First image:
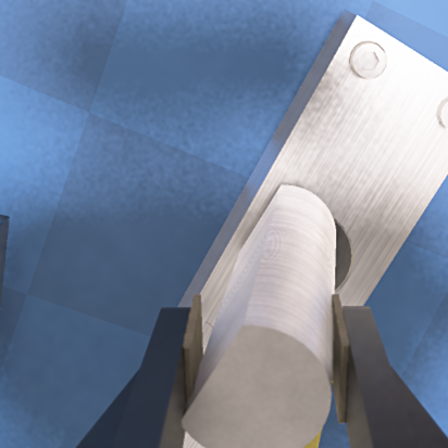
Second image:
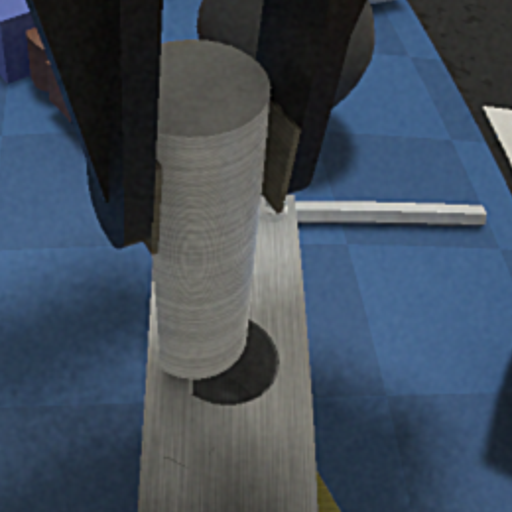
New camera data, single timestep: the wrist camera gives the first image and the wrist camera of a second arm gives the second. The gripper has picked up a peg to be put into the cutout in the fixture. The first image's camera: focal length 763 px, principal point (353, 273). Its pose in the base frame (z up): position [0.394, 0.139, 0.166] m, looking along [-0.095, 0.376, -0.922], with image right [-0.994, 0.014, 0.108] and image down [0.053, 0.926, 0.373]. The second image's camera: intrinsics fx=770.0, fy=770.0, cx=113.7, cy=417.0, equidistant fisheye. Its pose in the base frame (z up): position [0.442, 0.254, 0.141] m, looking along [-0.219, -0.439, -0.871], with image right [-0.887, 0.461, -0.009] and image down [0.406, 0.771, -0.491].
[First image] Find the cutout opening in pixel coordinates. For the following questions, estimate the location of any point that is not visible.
(302, 258)
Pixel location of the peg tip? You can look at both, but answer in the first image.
(285, 233)
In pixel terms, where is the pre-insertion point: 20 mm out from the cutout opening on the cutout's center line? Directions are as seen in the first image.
(307, 298)
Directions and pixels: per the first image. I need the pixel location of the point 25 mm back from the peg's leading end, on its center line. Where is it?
(274, 286)
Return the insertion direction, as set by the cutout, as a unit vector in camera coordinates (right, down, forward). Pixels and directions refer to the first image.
[-0.11, -0.37, 0.92]
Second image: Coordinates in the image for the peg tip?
(193, 332)
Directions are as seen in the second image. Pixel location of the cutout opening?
(224, 357)
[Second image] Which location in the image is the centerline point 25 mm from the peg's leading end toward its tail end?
(193, 247)
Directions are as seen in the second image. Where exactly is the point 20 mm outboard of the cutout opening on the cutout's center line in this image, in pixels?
(237, 288)
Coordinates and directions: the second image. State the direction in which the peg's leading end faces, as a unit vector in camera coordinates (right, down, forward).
[0.09, 0.44, 0.89]
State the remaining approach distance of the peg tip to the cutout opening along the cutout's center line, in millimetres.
2.3 mm
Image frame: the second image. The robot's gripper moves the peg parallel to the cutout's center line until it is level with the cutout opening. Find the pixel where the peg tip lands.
(192, 339)
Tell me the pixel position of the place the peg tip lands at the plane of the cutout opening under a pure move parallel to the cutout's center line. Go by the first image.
(284, 230)
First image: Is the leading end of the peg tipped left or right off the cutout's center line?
Right
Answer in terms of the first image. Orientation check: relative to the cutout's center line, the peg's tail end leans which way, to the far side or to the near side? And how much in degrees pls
0.5° to the far side
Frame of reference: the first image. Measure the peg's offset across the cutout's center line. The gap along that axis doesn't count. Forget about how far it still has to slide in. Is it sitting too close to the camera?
Yes
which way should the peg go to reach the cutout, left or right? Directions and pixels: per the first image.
right
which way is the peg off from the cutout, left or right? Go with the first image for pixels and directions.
left
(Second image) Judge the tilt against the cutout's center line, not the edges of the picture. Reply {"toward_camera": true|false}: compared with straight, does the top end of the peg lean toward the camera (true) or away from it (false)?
{"toward_camera": true}
